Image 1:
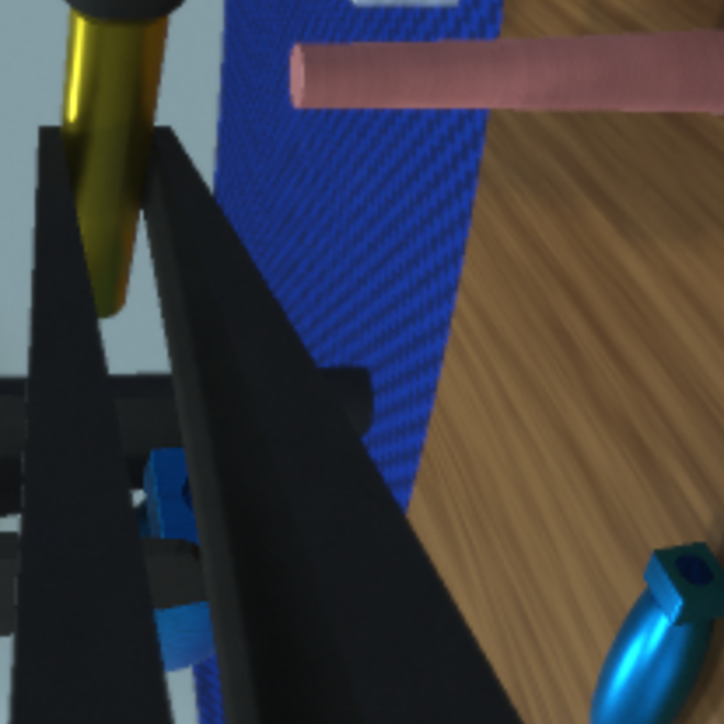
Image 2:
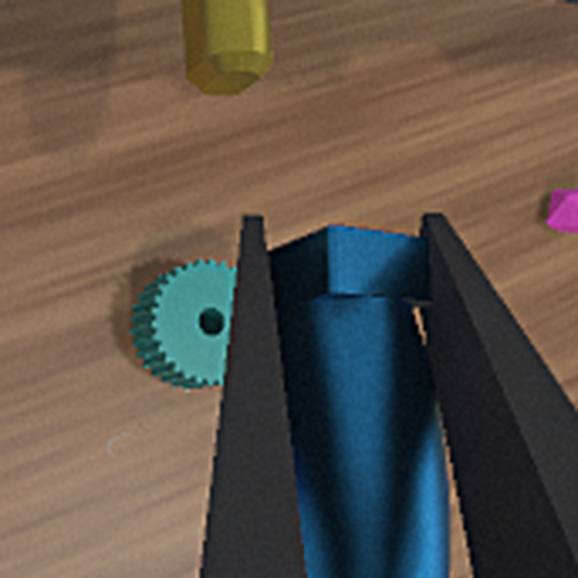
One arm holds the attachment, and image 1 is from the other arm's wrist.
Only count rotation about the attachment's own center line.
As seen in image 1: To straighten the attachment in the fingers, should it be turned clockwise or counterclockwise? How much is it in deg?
27° clockwise
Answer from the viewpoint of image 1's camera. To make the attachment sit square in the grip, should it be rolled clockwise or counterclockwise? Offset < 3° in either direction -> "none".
clockwise
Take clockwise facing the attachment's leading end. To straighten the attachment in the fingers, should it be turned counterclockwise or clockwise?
clockwise
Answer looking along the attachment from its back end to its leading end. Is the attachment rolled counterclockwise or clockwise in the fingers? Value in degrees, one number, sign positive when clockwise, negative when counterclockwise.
27
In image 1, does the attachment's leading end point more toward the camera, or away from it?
toward
